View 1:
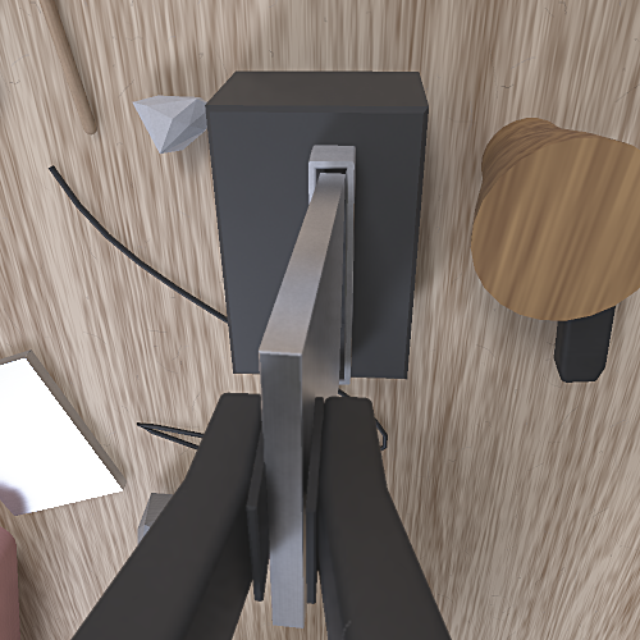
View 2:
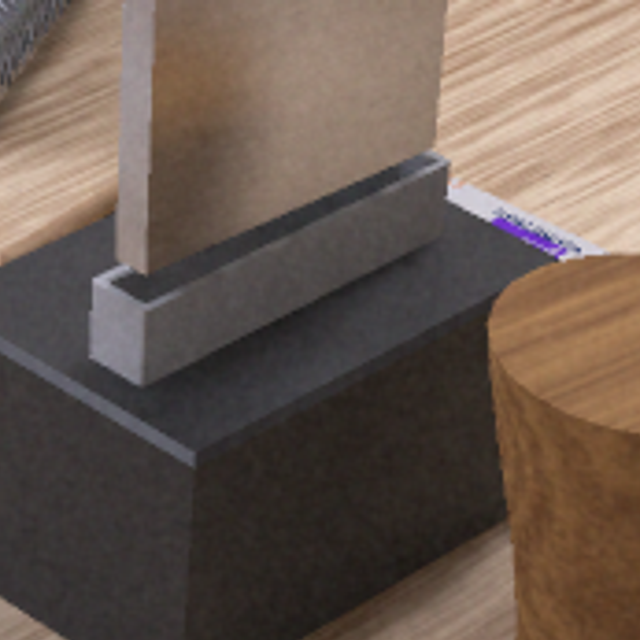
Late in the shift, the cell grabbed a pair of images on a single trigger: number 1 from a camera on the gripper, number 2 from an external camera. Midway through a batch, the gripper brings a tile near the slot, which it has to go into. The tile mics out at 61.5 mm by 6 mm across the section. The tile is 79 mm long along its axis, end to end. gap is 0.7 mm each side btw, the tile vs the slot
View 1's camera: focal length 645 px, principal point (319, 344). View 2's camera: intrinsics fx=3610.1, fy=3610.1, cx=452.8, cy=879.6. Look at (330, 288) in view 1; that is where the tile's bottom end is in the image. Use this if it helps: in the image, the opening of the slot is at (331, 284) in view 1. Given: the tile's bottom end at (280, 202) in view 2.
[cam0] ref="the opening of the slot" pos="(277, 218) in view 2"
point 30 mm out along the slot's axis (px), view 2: (292, 34)
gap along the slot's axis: 2.6 mm
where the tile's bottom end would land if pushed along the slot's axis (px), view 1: (331, 283)
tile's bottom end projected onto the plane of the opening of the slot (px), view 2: (279, 217)
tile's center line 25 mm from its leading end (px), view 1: (320, 337)
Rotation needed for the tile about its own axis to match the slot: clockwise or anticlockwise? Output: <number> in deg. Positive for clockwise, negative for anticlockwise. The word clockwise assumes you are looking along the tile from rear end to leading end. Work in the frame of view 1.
-1.0
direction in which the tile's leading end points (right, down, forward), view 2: [-0.08, 0.78, 0.62]
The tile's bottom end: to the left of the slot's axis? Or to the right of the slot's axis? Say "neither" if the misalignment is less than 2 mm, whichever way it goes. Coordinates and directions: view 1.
neither
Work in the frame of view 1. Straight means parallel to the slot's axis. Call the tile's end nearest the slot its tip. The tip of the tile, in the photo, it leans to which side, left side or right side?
right
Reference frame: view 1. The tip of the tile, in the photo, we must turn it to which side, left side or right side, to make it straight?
left
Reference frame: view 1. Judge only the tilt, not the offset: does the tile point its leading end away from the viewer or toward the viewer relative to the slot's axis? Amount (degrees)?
away, 0.8 degrees
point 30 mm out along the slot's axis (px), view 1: (323, 346)
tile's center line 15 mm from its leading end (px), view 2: (286, 109)
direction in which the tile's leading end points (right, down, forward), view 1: [0.11, -0.53, 0.84]
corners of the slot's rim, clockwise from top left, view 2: (108, 280), (399, 141), (435, 160), (145, 302)
